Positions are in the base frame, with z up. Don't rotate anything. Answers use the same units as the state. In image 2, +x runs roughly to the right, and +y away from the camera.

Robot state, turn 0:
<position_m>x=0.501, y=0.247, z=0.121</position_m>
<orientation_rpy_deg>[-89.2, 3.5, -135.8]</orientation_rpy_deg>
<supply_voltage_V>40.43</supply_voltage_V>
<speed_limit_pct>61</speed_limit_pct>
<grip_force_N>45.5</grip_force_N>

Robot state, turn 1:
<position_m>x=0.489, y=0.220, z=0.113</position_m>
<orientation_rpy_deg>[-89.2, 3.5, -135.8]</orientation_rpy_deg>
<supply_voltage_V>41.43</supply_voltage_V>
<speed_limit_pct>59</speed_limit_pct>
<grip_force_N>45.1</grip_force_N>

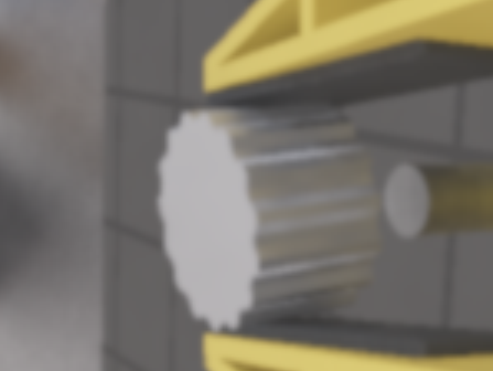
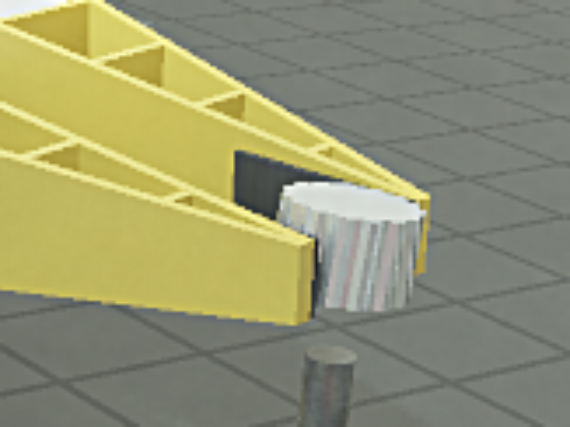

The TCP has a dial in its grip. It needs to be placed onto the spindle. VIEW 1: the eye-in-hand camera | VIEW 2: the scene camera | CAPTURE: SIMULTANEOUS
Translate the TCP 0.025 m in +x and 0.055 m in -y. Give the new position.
x=0.514, y=0.165, z=0.113

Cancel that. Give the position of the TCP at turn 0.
x=0.501, y=0.247, z=0.121

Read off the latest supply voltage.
41.43 V
